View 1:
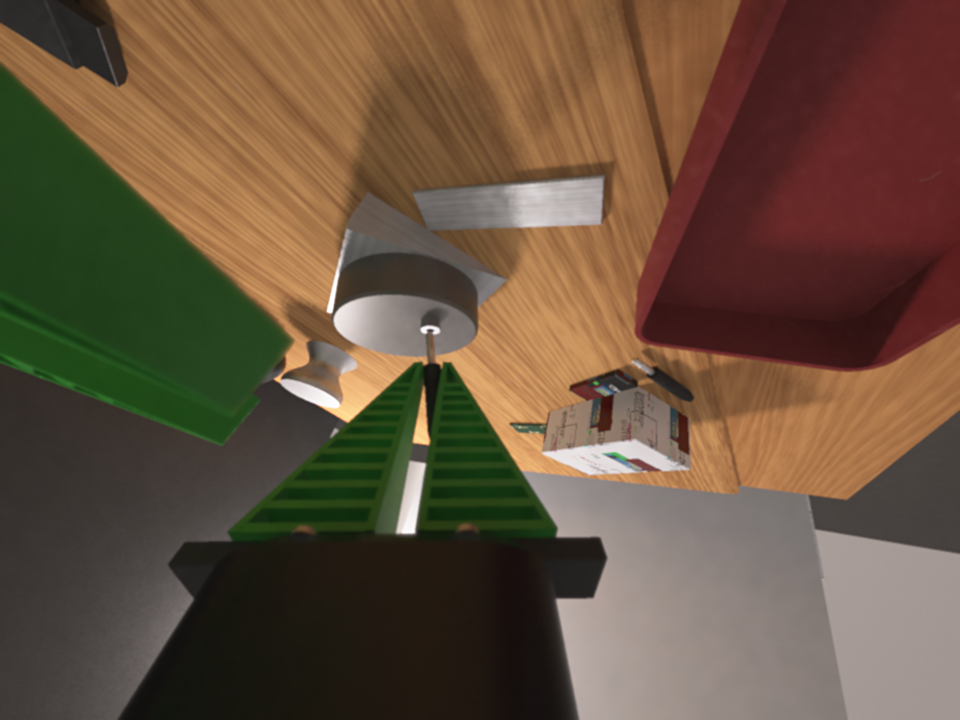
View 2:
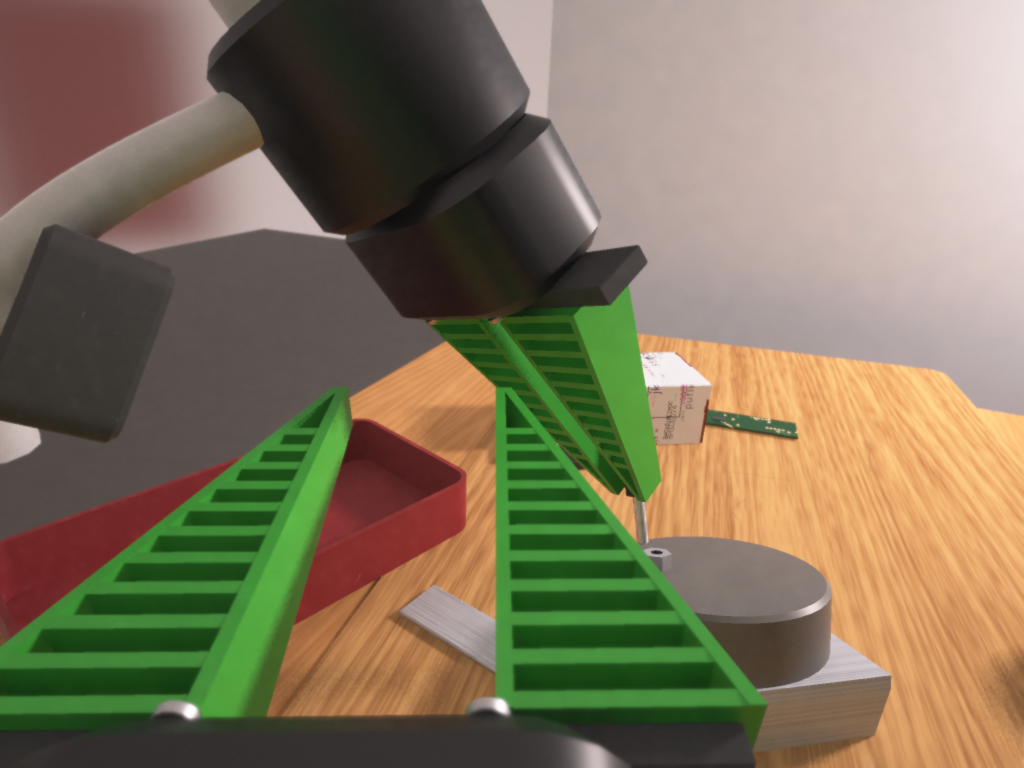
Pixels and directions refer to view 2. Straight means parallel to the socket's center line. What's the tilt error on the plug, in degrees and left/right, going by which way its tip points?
6° right
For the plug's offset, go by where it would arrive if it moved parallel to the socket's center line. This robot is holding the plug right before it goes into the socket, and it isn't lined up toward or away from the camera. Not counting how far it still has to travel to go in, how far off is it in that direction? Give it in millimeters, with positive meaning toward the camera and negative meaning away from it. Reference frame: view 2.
+4.9 mm
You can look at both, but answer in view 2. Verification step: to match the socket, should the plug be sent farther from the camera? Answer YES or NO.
YES
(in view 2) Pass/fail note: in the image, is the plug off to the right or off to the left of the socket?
Off to the left
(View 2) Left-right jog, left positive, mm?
-4.9 mm
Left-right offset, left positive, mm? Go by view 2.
4.9 mm
